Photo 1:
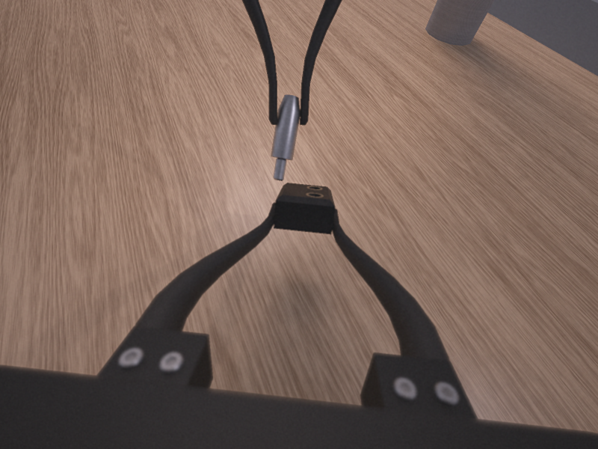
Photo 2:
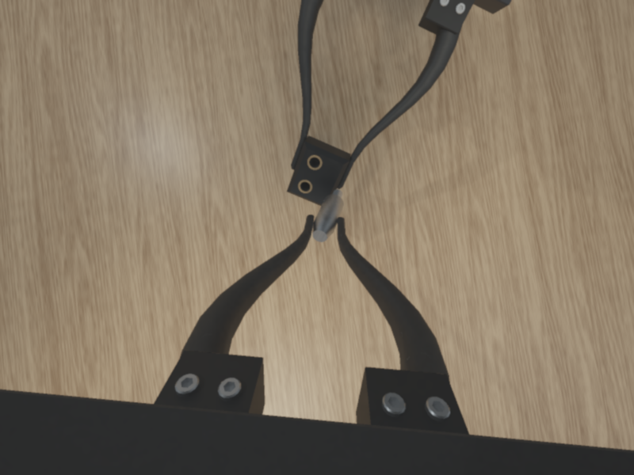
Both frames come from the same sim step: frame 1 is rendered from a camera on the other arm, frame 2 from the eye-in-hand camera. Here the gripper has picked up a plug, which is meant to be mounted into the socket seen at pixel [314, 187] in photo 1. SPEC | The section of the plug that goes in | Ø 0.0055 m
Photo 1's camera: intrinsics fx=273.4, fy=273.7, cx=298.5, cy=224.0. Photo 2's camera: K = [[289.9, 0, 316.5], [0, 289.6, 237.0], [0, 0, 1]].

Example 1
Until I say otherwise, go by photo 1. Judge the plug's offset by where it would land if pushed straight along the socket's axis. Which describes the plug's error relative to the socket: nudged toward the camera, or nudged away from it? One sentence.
It's nudged toward the camera.
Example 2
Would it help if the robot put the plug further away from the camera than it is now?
Yes
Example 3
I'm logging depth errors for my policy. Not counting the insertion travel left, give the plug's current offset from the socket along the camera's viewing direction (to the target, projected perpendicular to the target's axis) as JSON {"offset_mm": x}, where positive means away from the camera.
{"offset_mm": -5}
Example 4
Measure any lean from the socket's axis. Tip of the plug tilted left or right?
Left
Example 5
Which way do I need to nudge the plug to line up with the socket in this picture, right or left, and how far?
Right, 19 mm
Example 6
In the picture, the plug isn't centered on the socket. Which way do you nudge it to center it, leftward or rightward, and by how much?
Rightward, 19 mm
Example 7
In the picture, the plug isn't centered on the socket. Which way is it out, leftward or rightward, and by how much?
Leftward, 19 mm
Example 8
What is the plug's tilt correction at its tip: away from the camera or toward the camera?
The tip needs 10° away from the camera.
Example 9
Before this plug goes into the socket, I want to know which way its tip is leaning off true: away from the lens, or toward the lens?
Toward the lens
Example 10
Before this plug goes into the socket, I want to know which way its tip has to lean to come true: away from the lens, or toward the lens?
Away from the lens
